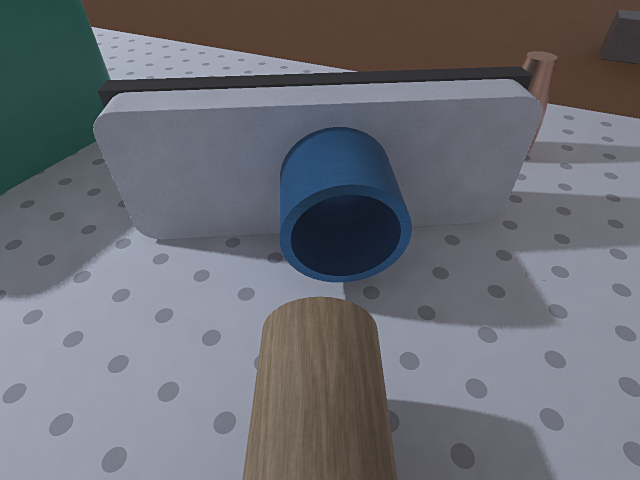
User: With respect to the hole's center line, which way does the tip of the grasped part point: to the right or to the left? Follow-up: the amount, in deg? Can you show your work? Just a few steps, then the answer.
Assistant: Tip at [320, 334]
20 mm back along its center line: [320, 421]
If it were straight, that would be at [327, 422]
The difference has a component of 6.7 px to the left
At about 5.15 px/mm, that's 6.7 / 5.15 = 1.3 mm
Its tail end leans asin(1.3 / 20) = 4° that way, so its tip points to the right
So: Right, 4°
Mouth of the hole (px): [345, 239]
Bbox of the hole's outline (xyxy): [290, 194, 400, 276]
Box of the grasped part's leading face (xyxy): [262, 297, 377, 364]
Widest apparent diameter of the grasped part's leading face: 115 px
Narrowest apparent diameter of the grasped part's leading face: 68 px
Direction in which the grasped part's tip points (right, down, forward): [0.00, -0.66, 0.75]
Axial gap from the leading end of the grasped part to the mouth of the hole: 30.3 mm
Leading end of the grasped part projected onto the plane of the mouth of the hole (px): [312, 244]
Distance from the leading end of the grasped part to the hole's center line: 9.7 mm
